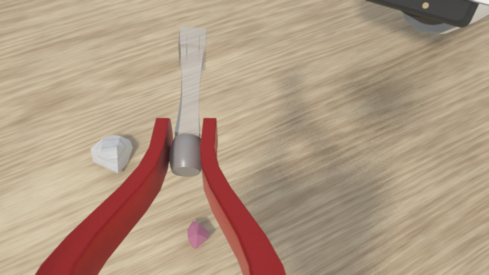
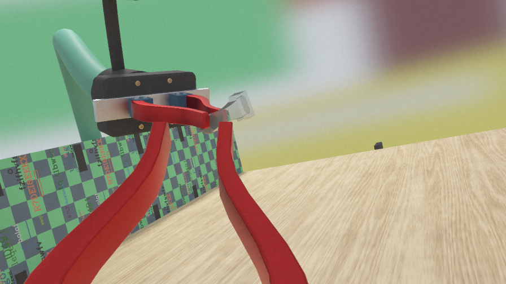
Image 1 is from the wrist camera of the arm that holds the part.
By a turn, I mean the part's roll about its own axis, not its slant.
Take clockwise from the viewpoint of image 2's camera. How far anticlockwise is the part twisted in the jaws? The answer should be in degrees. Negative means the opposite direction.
6

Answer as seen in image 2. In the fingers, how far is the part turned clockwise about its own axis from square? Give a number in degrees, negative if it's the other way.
-6

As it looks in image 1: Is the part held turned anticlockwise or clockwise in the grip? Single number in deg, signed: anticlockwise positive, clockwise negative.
-6

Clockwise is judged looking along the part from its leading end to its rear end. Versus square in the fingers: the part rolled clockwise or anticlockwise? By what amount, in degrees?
6° anticlockwise
